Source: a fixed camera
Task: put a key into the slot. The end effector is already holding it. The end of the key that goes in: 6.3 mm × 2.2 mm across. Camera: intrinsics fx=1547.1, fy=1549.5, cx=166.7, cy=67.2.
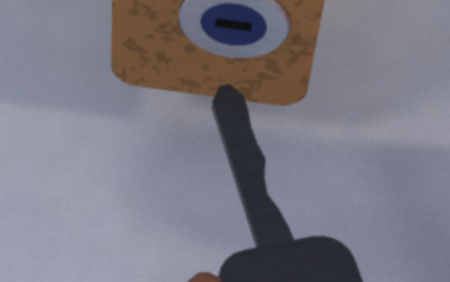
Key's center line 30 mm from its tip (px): (271, 230)
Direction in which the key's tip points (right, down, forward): [-0.24, -0.79, 0.57]
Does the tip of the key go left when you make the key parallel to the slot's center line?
No
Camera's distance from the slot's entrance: 28.4 cm
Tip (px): (224, 88)
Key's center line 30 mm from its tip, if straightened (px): (203, 232)
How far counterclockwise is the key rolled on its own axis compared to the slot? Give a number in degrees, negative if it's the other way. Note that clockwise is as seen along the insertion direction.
0
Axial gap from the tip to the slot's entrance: 13.8 mm
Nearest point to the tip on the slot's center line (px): (224, 85)
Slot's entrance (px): (233, 24)
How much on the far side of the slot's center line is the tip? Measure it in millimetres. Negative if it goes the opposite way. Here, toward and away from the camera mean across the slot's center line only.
1.0
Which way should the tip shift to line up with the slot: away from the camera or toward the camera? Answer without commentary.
Toward
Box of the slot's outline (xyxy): [215, 17, 252, 31]
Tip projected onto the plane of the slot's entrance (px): (233, 28)
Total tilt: 22°
